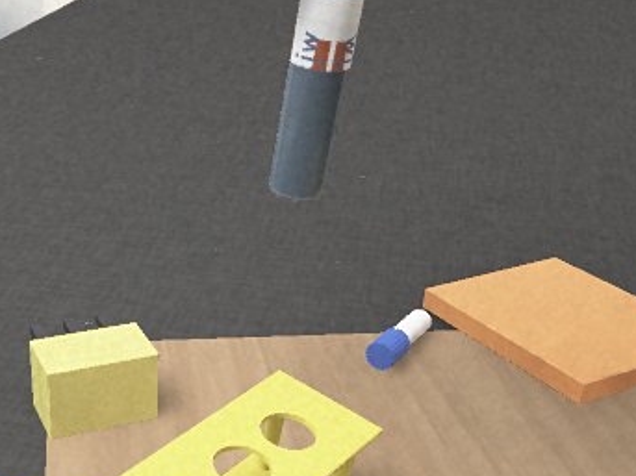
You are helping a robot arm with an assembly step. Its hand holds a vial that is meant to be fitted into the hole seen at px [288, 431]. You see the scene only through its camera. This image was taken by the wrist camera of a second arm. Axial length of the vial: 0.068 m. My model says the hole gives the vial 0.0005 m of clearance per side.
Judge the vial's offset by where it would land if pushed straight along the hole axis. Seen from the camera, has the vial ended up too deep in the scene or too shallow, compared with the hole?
Too deep

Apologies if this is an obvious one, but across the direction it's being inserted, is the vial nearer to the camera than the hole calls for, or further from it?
further

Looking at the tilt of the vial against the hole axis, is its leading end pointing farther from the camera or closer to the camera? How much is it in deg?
closer, 4 deg

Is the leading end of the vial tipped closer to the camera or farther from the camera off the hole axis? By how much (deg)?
closer, 4 deg

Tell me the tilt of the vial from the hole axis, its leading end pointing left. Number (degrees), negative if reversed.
-2

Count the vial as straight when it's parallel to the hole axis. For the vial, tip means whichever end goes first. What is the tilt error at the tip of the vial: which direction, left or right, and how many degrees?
Right, 2°
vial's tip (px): [295, 192]
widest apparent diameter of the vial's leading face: 50 px
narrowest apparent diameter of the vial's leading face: 18 px
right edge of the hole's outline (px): [317, 438]
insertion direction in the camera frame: [-0.09, 0.81, 0.57]
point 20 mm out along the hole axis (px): [303, 370]
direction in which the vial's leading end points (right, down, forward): [-0.08, 0.85, 0.51]
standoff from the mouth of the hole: 54.4 mm
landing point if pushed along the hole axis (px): [258, 361]
